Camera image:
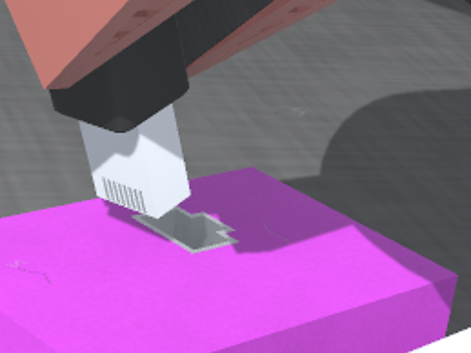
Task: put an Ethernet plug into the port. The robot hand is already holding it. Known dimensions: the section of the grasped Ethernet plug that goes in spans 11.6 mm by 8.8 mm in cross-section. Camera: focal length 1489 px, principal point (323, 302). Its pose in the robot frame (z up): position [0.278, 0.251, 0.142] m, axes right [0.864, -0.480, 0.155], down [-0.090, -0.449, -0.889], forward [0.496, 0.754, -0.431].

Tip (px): (144, 197)
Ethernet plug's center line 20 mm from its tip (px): (114, 67)
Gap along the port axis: 6 mm
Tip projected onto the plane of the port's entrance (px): (139, 237)
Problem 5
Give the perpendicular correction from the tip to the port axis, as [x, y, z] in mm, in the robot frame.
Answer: [7.6, 1.5, 0.0]
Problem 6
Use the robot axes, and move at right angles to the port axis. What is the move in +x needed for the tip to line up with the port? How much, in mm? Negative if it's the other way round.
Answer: 8
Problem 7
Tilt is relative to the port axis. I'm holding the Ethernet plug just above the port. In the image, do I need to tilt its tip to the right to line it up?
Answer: No
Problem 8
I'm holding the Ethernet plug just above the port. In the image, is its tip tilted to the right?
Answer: Yes
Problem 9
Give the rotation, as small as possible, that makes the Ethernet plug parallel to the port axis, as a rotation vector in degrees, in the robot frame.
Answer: [-2, 19, 0]
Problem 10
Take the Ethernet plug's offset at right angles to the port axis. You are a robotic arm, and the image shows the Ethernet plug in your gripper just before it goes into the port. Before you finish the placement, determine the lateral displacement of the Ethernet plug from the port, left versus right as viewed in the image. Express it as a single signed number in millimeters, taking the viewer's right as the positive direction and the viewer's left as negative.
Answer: -6 mm
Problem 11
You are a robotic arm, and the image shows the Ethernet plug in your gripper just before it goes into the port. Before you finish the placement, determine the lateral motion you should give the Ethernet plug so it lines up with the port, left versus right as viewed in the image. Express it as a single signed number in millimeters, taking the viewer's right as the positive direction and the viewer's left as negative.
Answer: +6 mm
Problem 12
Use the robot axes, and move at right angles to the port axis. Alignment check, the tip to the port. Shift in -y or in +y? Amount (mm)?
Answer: +y, 1 mm
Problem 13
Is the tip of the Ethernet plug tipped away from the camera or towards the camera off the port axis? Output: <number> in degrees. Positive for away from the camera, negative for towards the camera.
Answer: 10
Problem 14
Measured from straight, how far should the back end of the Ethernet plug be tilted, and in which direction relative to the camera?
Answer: 10°, away from the camera
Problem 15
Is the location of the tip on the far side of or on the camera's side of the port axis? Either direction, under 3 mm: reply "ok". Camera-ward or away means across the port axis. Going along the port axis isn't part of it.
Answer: Camera's side
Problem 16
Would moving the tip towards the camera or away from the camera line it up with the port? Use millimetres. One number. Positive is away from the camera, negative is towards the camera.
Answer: 5
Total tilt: 19°
